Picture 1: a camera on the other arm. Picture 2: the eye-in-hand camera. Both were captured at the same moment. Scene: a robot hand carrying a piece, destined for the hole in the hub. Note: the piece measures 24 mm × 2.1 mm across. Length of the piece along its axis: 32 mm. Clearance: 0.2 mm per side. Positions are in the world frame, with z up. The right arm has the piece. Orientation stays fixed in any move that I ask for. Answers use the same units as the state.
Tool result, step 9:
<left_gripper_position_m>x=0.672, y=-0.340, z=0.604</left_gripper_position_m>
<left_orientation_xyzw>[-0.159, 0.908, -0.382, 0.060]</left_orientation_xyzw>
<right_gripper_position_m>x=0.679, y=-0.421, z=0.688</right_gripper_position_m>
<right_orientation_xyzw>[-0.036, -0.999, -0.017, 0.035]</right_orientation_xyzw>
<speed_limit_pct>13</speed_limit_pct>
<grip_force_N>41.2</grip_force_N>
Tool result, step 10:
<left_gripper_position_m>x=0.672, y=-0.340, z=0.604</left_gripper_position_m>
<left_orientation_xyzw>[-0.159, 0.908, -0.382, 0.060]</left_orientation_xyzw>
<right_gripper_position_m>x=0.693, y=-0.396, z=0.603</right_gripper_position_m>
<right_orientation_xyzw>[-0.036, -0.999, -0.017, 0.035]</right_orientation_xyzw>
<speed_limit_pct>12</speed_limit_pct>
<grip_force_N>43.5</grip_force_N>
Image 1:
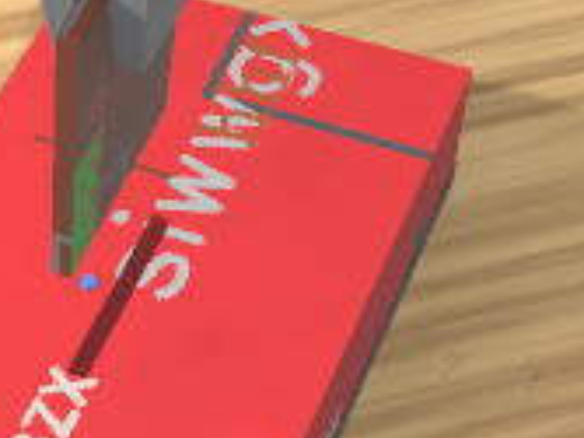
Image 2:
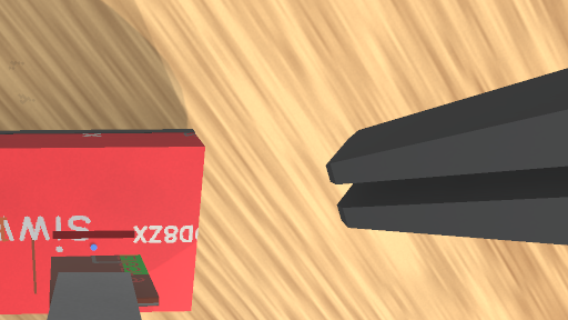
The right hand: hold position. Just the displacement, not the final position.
x=0.000, y=0.000, z=0.000

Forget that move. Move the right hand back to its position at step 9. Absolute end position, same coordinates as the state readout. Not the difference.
x=0.679, y=-0.421, z=0.688
